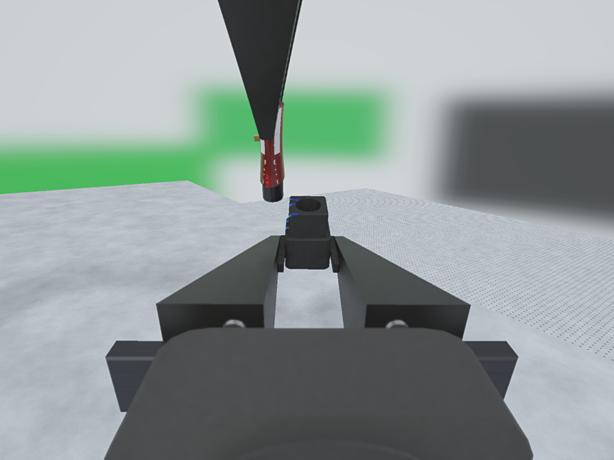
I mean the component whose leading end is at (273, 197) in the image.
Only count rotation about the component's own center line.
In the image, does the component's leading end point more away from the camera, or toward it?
away
